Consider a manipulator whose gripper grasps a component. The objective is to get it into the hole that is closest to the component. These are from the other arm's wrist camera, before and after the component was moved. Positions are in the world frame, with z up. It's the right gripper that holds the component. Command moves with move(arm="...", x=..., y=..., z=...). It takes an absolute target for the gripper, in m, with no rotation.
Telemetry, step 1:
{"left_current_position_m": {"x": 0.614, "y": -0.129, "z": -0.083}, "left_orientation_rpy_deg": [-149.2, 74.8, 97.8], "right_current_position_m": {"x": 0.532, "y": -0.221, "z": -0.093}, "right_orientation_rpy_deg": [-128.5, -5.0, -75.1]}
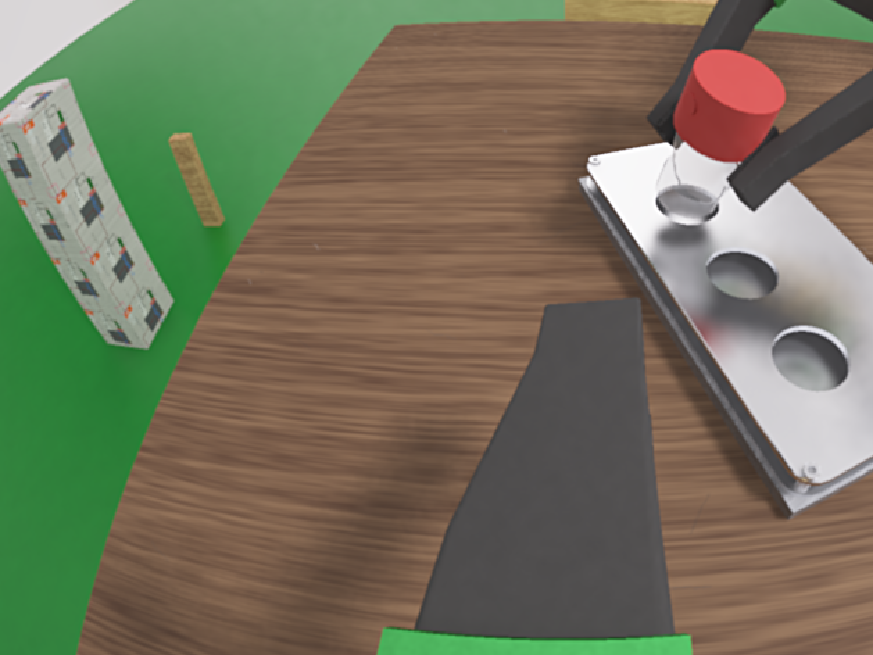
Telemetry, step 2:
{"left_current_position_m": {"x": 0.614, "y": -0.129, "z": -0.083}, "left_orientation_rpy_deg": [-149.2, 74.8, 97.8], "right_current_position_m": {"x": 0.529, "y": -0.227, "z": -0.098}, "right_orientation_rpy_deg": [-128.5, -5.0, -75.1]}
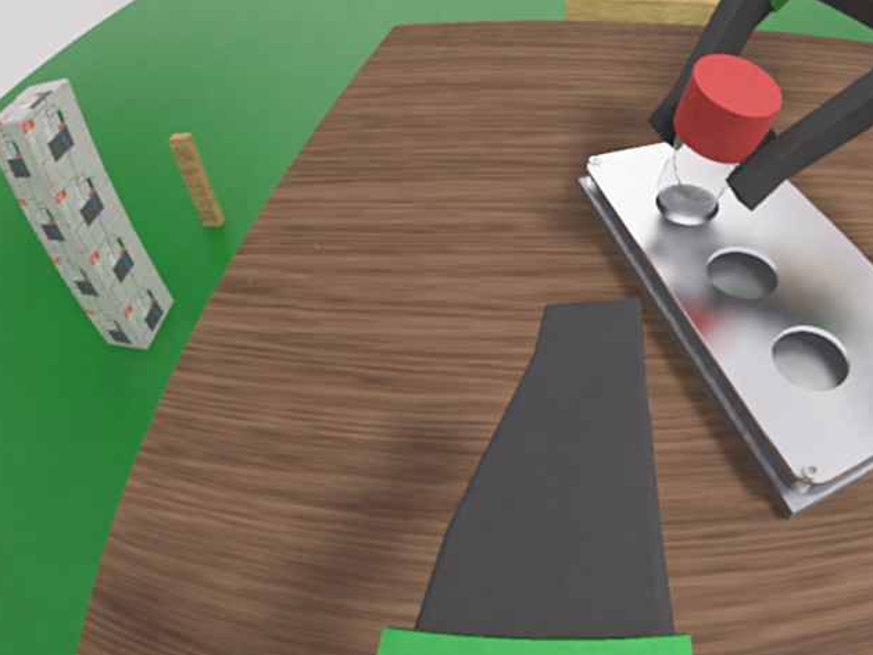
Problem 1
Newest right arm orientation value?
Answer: [-128.5, -5.0, -75.1]
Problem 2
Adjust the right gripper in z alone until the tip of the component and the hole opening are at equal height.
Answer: move(arm="right", x=0.529, y=-0.227, z=-0.104)
